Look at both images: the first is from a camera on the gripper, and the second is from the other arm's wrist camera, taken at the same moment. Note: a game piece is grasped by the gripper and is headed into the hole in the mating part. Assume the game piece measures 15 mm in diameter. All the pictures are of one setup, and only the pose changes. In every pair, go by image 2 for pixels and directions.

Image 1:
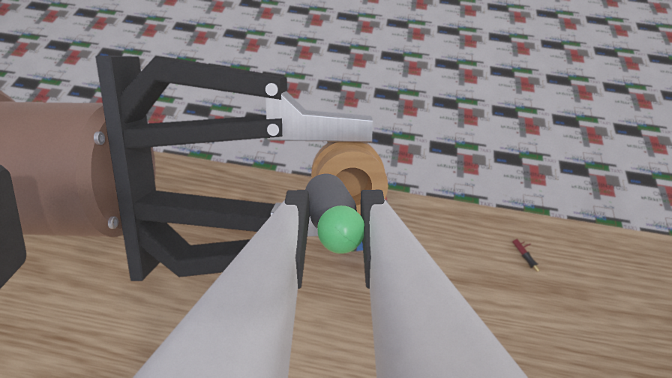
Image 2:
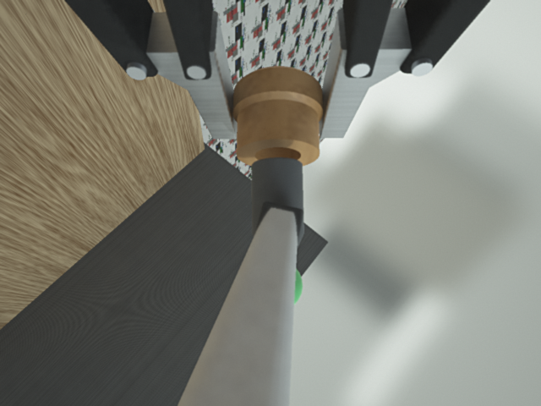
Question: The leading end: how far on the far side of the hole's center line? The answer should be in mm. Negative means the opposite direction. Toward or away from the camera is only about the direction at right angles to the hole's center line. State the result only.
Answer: -10.4
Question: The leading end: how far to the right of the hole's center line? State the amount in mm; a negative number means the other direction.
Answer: -0.3
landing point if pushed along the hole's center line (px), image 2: (276, 143)
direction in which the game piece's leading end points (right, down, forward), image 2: [-0.01, -0.99, 0.13]
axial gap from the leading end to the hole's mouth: 6.4 mm

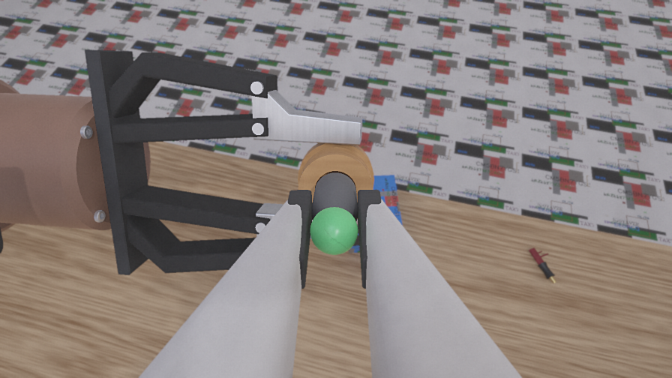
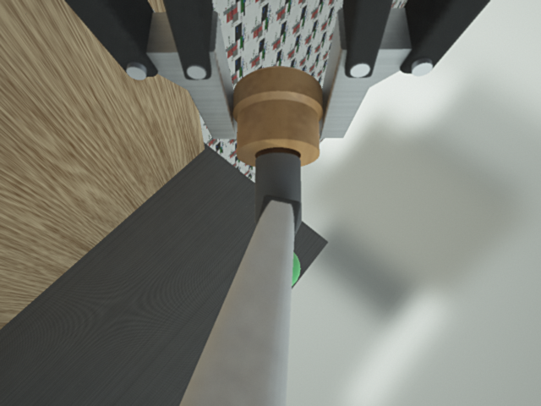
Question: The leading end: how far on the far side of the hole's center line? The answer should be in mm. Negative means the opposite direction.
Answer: 0.0
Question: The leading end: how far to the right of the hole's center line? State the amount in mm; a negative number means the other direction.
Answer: 0.0
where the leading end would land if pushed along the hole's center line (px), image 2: (277, 156)
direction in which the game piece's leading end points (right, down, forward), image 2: [0.00, -0.98, 0.22]
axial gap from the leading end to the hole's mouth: 1.4 mm

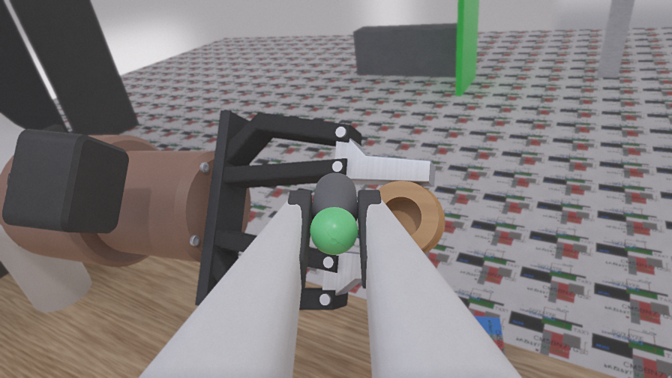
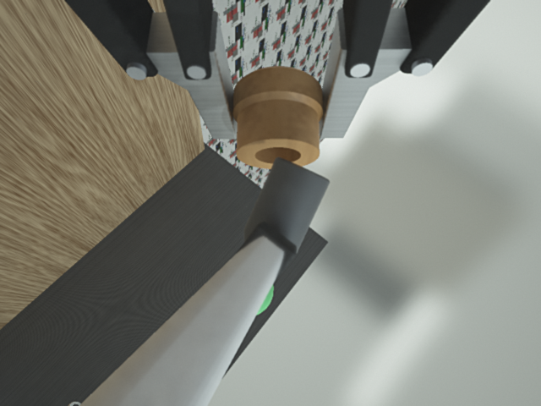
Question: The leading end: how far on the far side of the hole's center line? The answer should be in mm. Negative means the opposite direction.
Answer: -22.2
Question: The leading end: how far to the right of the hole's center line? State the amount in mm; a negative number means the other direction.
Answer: 7.2
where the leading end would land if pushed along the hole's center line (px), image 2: (302, 124)
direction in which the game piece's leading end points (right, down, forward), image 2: [0.41, -0.91, -0.11]
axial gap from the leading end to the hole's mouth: 11.9 mm

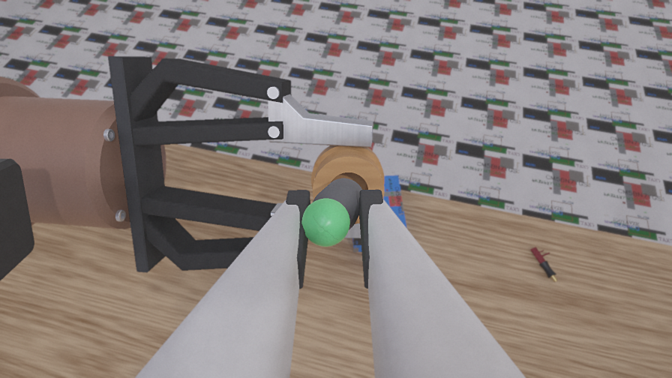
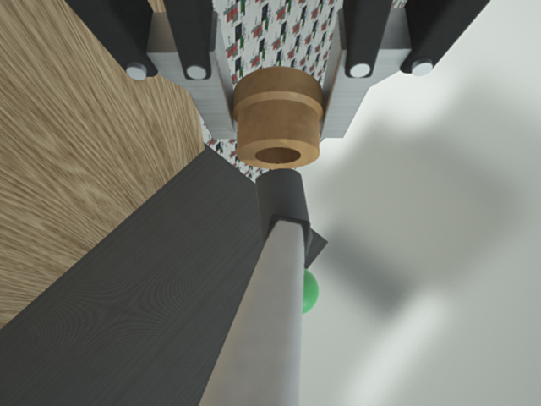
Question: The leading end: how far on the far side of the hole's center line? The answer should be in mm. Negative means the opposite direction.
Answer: -1.7
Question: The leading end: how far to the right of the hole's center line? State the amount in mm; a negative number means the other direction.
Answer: 0.1
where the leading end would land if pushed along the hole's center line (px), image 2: (278, 154)
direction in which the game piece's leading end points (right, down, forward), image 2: [-0.12, -0.92, 0.37]
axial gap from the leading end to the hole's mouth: 8.3 mm

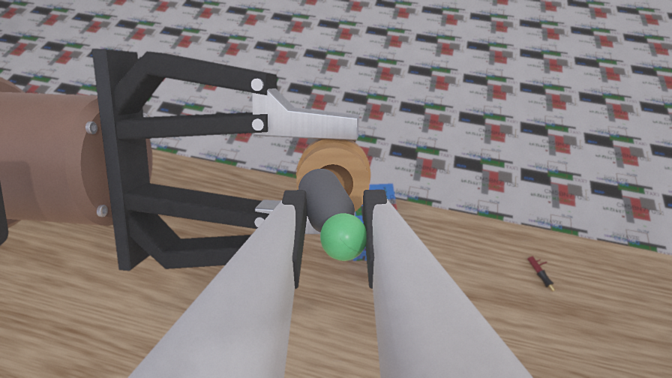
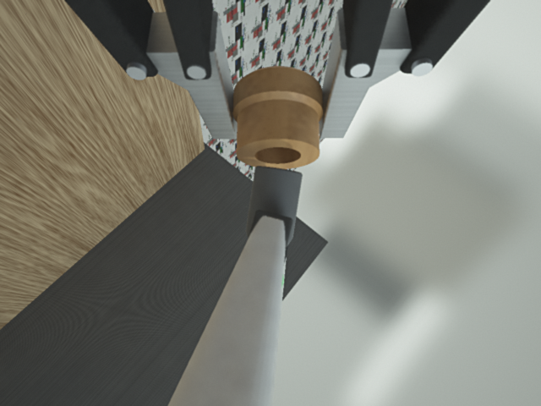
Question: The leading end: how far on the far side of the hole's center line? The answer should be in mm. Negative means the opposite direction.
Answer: -5.0
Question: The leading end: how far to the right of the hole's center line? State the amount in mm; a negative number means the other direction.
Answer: 0.3
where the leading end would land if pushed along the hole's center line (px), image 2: (278, 150)
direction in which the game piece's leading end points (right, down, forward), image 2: [0.15, -0.99, -0.05]
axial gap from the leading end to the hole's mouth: 6.3 mm

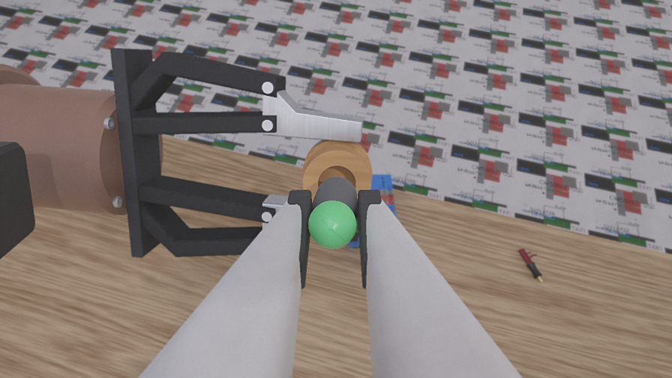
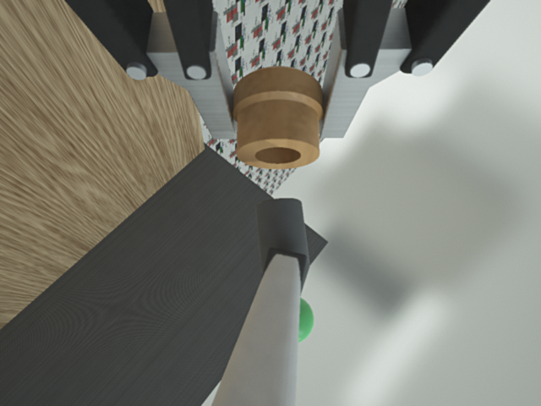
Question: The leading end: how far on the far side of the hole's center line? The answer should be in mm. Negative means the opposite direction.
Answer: 0.0
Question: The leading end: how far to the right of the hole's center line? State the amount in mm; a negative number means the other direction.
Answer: 0.1
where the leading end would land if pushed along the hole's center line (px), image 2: (278, 156)
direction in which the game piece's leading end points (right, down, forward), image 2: [-0.10, -0.96, 0.25]
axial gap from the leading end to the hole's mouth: 16.1 mm
